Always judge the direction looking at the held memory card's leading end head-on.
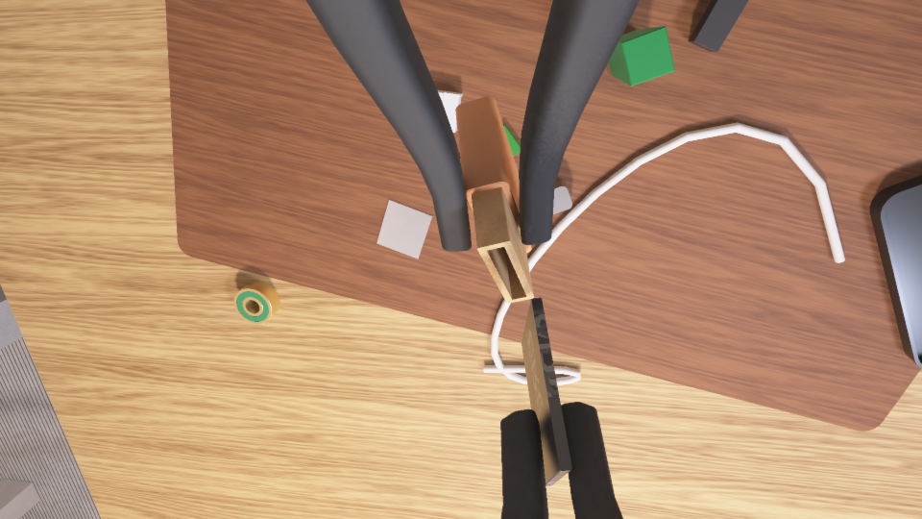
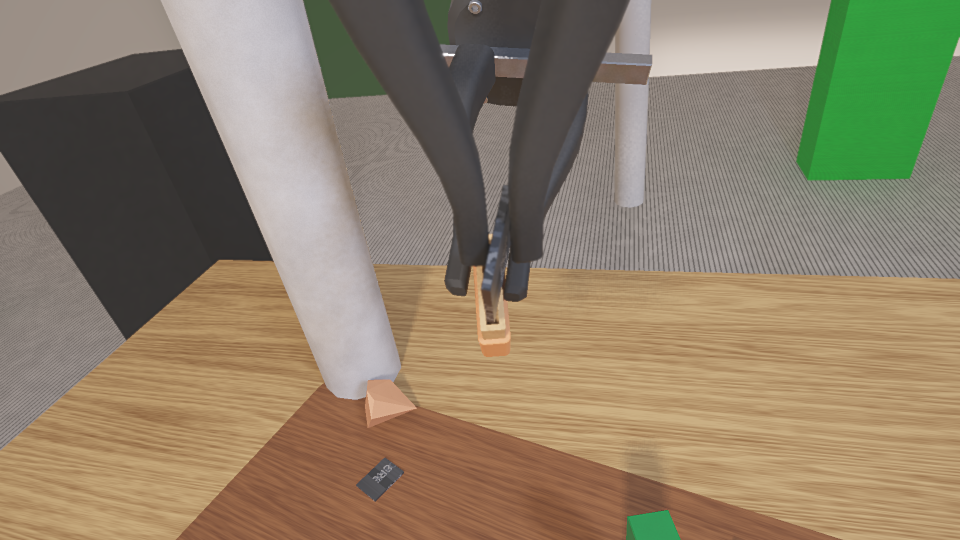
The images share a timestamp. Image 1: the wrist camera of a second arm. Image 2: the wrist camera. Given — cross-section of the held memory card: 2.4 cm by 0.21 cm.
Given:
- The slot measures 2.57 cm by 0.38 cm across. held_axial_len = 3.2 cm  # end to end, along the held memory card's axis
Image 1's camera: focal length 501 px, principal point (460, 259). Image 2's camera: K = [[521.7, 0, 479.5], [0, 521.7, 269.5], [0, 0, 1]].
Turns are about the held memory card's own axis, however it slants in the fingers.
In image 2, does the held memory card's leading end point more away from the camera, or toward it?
away

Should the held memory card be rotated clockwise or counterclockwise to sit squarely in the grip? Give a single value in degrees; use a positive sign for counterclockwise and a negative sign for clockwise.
-16

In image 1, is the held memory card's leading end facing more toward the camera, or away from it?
away

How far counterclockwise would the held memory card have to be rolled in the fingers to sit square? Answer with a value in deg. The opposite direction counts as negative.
-16
